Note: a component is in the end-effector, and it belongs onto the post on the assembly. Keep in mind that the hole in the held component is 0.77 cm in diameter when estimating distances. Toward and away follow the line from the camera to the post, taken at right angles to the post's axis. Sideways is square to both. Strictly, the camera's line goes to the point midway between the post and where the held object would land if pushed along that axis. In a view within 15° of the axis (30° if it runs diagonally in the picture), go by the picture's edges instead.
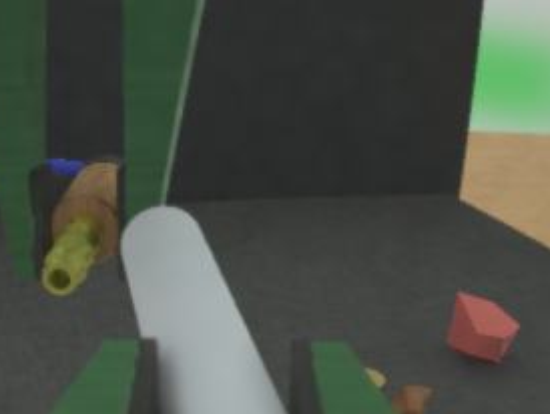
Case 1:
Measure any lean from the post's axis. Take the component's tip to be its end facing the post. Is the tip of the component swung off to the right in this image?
No.

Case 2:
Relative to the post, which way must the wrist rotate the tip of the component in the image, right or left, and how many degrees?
Right, 14 degrees

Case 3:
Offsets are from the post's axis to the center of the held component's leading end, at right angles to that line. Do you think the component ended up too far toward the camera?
Yes

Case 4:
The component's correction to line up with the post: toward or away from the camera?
Away

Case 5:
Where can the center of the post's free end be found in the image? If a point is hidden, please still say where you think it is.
(59, 279)

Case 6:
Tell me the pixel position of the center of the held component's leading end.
(161, 243)

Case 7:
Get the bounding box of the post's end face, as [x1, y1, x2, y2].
[42, 262, 76, 295]

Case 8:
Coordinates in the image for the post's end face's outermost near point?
(65, 264)

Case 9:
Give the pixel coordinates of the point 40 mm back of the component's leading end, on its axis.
(214, 394)

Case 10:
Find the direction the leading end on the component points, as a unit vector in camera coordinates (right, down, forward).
[-0.21, -0.49, 0.85]

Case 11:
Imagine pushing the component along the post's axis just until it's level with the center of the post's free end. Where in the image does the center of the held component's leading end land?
(167, 222)

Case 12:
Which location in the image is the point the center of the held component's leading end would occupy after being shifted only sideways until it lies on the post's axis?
(47, 303)

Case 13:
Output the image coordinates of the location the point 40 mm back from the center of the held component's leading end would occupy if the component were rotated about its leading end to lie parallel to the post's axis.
(121, 384)
